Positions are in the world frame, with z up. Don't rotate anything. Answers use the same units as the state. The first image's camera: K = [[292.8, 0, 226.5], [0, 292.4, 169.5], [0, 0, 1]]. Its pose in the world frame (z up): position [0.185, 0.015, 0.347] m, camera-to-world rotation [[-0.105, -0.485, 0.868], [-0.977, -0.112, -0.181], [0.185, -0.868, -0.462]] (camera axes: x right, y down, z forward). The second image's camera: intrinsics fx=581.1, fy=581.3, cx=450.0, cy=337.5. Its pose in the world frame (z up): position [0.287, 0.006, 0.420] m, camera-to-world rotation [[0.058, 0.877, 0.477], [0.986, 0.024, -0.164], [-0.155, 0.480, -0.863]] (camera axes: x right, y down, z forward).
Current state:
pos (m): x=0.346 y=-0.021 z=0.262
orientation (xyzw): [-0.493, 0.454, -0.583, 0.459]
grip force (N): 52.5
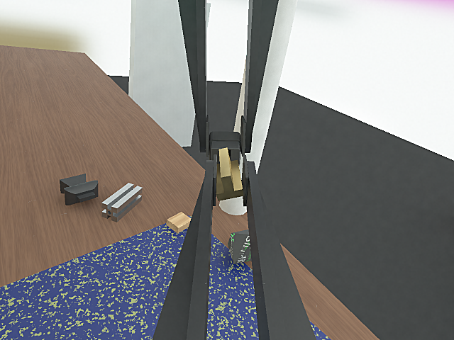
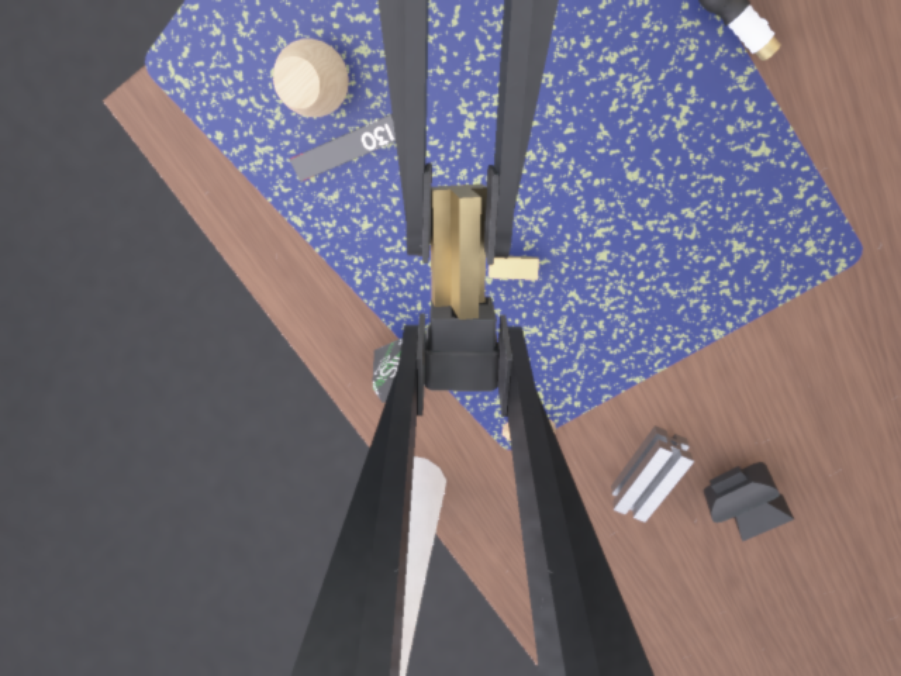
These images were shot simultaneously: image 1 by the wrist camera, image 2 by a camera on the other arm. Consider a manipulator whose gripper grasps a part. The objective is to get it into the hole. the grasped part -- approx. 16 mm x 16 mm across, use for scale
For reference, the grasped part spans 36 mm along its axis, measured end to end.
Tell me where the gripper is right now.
x=0.346 y=-0.021 z=0.262
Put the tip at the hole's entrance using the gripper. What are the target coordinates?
x=0.347 y=-0.021 z=0.260
